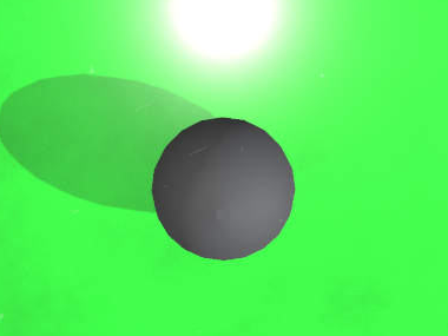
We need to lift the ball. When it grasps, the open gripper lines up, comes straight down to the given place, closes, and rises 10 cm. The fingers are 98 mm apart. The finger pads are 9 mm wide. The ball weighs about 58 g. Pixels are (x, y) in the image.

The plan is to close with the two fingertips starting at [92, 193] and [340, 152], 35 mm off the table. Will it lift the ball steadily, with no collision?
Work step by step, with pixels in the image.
Way in: clear.
The fingers overlap it by 21 mm from their tips.
Width at the pads: 54 mm
Once gripped, the pads press on it about 20° from head-on.
Weight: about 58 g
Center of mass: [223, 189], 9 mm horizontally from the middle of where it's gripped
The pads can hold that.
Answer: Yes
